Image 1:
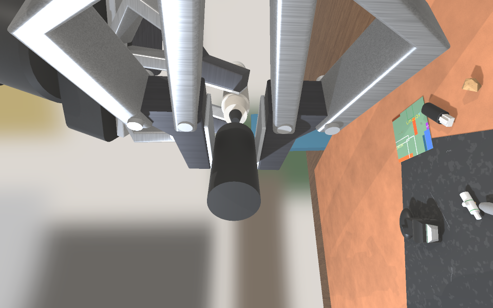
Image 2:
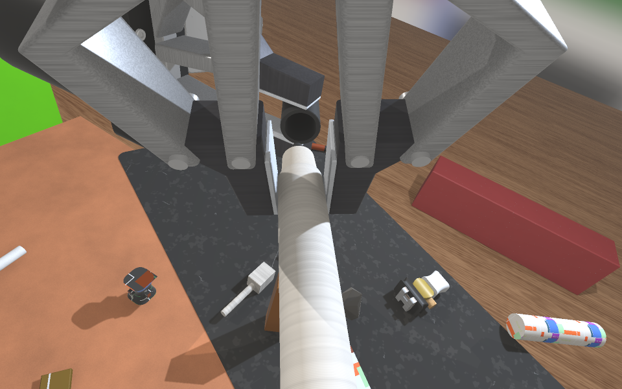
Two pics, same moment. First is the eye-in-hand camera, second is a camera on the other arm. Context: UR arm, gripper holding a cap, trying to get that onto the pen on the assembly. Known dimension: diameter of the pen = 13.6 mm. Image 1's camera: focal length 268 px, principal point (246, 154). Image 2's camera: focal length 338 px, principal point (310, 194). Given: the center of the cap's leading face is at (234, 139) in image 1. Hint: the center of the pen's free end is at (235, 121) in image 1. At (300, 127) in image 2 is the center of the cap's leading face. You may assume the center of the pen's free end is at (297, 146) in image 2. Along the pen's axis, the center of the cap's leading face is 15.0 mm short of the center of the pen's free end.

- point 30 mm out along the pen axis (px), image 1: (234, 151)
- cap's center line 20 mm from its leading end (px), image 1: (234, 165)
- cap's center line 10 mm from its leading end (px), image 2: (300, 116)
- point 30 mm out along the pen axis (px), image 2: (293, 110)
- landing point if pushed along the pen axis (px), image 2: (302, 147)
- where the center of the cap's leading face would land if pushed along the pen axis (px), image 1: (235, 125)

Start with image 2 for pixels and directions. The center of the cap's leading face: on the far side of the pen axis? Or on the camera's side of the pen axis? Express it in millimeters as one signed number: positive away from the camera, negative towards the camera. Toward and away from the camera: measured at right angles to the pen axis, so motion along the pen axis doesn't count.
0

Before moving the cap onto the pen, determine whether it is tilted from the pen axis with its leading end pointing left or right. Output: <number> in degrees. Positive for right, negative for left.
-3.6
